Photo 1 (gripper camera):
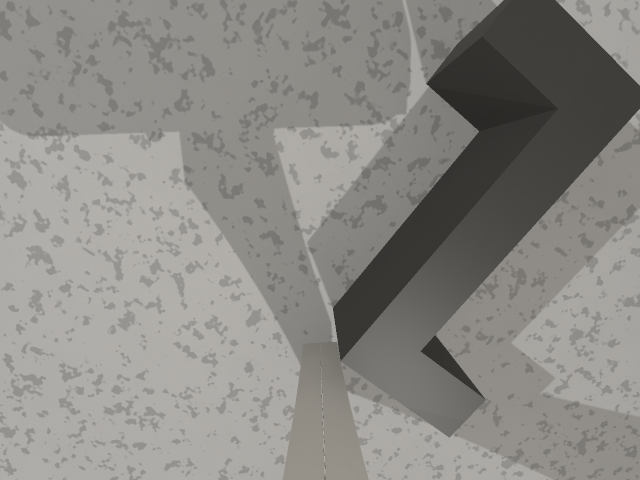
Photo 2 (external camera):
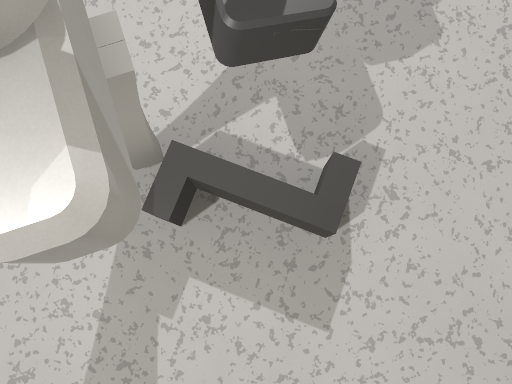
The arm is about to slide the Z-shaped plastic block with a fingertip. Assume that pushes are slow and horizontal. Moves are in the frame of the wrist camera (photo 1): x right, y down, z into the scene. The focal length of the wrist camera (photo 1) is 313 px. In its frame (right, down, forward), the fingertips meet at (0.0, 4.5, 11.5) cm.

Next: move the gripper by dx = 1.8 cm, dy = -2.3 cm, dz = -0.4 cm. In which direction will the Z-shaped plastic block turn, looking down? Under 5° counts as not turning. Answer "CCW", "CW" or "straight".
straight

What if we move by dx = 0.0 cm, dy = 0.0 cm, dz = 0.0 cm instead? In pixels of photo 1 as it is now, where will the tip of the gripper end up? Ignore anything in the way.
(322, 361)
